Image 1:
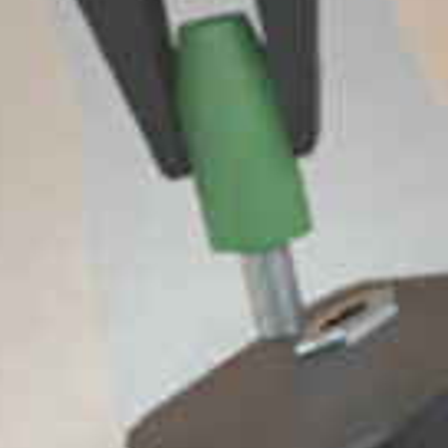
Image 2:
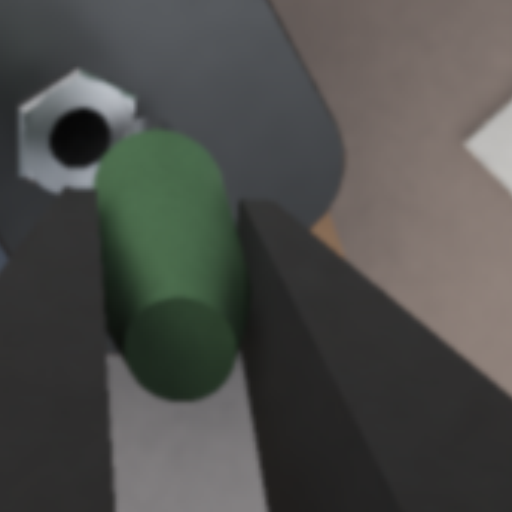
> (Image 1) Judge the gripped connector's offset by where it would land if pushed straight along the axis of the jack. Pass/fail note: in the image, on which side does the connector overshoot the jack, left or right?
Left
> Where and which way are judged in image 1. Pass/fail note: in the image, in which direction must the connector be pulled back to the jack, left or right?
Right
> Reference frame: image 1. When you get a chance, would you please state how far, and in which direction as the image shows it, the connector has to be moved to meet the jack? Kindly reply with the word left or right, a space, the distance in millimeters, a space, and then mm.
right 7 mm
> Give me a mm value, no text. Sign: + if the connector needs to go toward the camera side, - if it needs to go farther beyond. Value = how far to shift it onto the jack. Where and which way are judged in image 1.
2
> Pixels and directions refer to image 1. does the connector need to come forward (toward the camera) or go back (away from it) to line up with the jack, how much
forward, 2 mm
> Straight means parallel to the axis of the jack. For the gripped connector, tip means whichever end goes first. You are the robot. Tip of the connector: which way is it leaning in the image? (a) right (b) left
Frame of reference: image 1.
b
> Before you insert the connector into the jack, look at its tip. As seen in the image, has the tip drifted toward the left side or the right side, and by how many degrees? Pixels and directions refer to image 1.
The left side, 17 degrees
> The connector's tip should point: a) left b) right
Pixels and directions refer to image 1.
b
